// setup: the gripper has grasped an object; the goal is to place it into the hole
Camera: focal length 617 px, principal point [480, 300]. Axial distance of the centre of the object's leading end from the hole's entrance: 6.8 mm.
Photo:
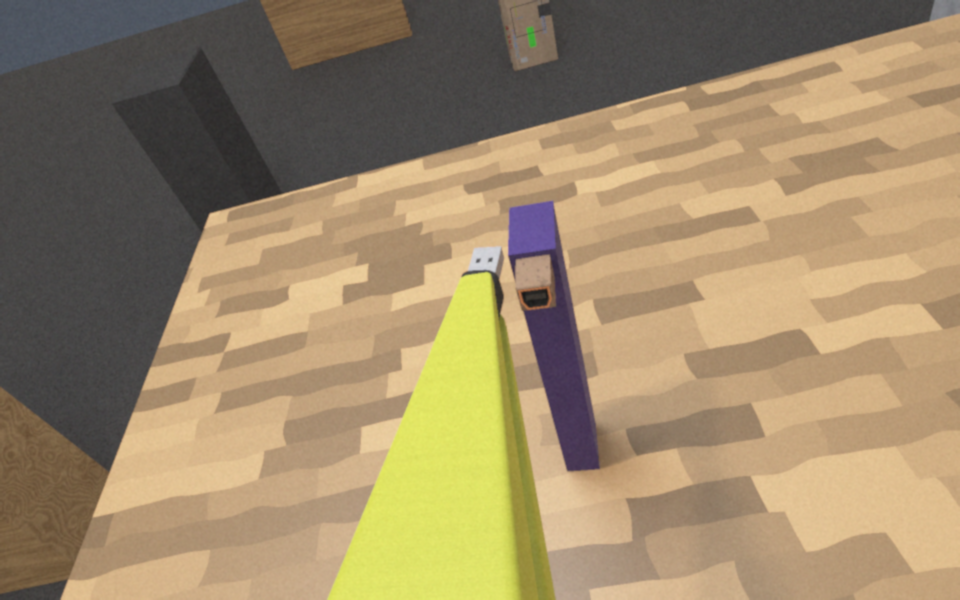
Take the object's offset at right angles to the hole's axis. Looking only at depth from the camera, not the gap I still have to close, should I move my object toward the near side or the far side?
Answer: Toward the far side.

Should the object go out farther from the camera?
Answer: Yes

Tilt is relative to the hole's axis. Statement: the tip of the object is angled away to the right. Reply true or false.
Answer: true

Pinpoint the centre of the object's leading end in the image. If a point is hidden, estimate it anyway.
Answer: [490, 256]

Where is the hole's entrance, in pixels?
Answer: [535, 298]

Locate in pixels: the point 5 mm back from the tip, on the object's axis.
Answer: [487, 268]

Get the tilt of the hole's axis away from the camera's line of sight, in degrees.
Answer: 45°

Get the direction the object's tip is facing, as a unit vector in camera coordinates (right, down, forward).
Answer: [0.18, -0.72, 0.67]

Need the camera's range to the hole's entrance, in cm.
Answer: 19.9 cm

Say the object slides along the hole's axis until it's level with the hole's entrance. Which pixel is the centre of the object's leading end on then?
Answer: [491, 240]

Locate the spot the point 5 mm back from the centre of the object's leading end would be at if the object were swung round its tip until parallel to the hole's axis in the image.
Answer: [490, 267]

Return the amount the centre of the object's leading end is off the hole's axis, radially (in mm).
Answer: 27.4 mm
